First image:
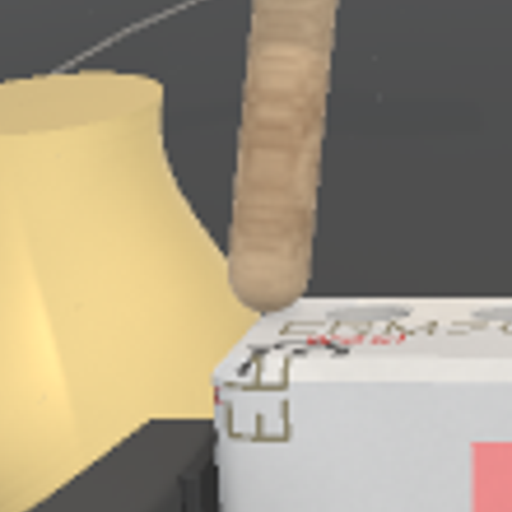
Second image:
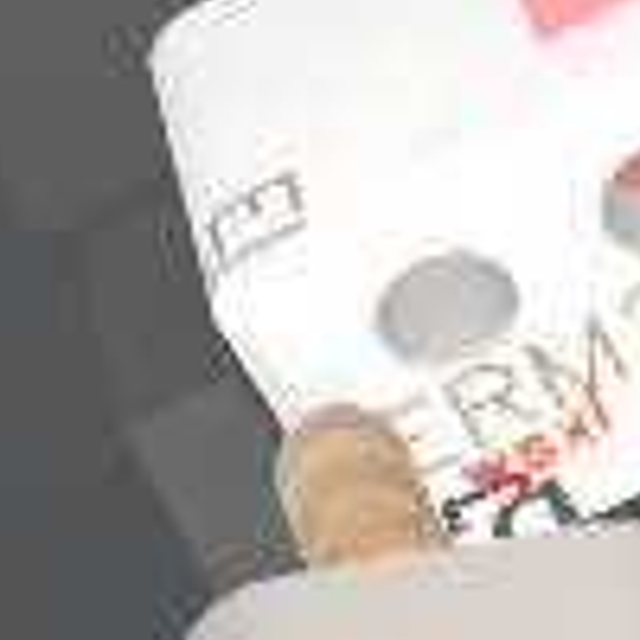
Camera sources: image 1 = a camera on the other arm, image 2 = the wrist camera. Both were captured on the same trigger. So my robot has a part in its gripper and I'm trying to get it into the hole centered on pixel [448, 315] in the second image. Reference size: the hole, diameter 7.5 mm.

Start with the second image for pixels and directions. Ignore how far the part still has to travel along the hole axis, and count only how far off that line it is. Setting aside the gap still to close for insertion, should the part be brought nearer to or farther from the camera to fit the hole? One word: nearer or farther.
nearer

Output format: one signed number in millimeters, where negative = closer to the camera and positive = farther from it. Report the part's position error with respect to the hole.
5

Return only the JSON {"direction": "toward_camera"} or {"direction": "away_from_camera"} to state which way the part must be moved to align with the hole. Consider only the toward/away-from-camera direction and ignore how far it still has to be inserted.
{"direction": "toward_camera"}

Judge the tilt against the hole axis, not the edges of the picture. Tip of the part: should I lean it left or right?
Right.

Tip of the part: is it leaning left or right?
Left.

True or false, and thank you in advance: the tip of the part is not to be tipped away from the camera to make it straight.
True

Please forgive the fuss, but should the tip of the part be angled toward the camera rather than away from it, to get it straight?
Yes

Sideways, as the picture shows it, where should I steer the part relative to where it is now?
Further right
